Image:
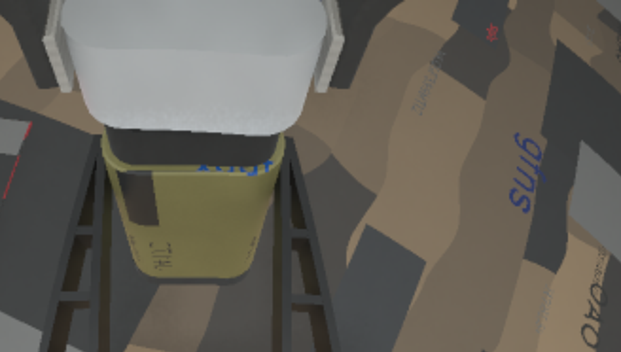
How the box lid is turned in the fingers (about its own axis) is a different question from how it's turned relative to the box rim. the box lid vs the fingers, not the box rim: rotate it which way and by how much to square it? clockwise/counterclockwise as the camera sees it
counterclockwise, 4°
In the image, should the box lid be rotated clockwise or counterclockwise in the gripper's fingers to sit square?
counterclockwise
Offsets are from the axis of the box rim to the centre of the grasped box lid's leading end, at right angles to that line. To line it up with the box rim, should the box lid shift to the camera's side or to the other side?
the other side
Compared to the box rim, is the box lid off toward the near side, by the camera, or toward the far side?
Toward the near side, 2.1 mm.
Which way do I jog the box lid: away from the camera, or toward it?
away
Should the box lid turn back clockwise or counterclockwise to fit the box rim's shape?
counterclockwise
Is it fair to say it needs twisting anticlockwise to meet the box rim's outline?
Yes
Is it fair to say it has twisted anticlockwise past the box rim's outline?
No
